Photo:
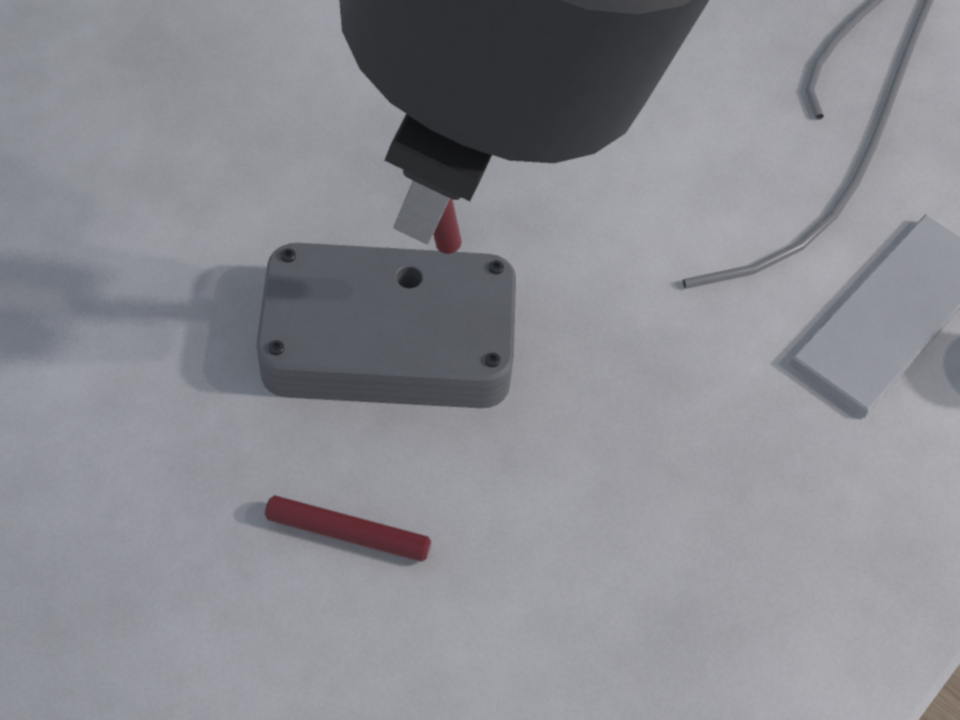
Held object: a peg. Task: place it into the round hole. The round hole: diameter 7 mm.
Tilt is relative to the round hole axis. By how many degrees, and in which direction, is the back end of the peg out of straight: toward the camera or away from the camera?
4°, toward the camera

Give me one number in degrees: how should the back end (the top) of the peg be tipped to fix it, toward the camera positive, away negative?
-4°

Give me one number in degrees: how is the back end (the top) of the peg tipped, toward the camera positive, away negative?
+4°

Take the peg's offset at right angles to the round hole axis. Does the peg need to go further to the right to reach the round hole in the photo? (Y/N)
N

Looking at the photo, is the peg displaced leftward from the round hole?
No

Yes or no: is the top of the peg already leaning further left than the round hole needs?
yes

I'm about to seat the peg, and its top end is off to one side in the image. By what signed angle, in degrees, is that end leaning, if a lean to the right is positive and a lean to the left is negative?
-9°

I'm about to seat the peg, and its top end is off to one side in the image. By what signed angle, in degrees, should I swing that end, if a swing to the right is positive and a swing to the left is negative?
9°

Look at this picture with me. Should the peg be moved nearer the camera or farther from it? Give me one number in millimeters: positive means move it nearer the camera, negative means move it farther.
-8.1 mm

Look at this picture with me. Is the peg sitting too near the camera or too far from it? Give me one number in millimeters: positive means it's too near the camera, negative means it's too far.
+8.1 mm
